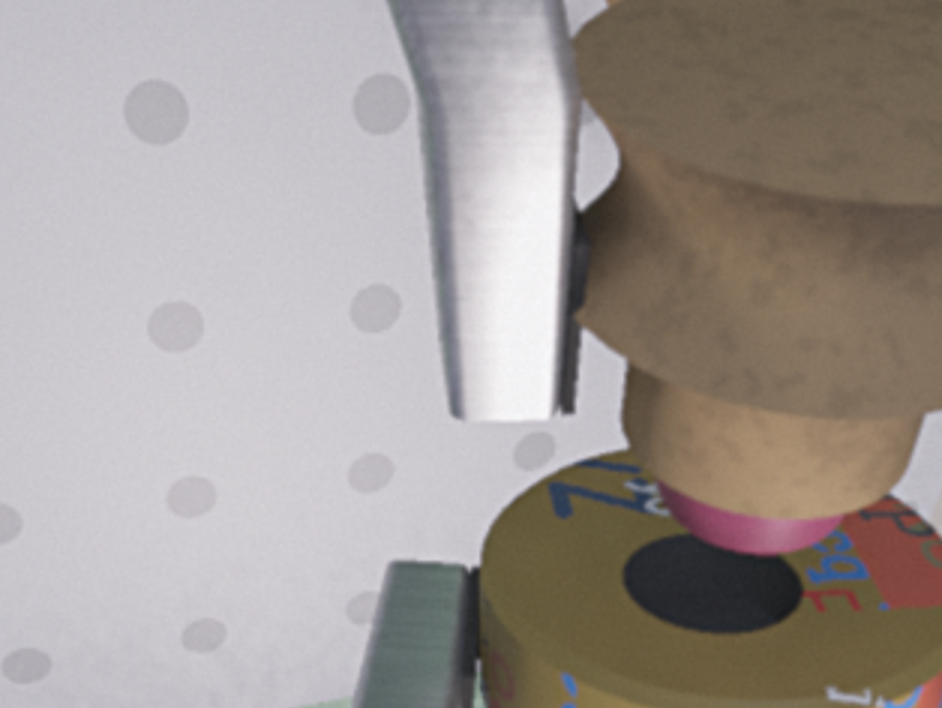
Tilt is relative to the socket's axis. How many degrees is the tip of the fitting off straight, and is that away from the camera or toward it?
7.5°, away from the camera
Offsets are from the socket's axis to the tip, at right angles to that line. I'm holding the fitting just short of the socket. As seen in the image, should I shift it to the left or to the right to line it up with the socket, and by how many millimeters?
To the left, 2.3 mm
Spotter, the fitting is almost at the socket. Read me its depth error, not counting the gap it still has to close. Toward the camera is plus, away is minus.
+1.2 mm
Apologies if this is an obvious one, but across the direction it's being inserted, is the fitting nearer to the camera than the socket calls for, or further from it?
nearer
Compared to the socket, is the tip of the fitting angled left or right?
Left.
